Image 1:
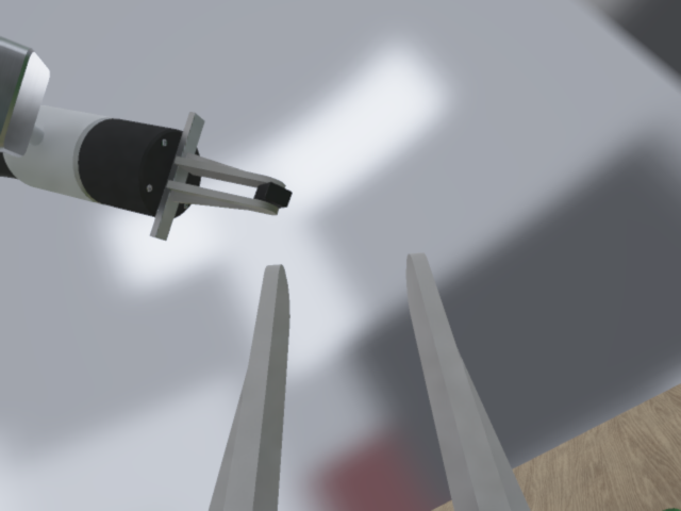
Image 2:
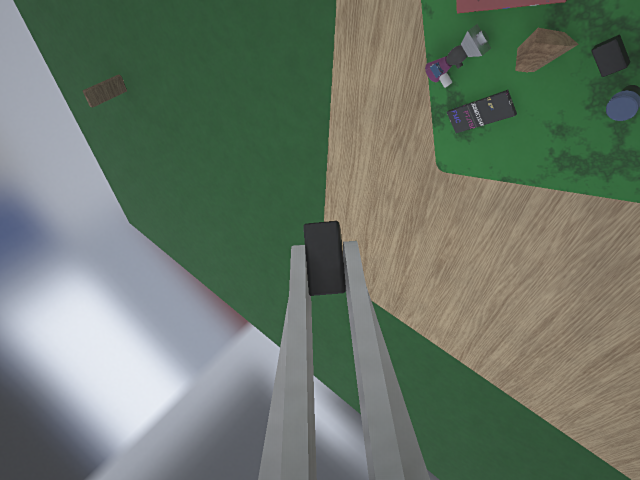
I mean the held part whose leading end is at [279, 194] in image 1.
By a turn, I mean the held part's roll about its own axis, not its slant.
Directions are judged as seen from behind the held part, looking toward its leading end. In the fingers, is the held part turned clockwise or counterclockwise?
Counterclockwise
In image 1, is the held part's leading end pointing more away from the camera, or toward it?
Toward
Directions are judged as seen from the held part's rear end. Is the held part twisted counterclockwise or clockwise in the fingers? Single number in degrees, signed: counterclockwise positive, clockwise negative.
4
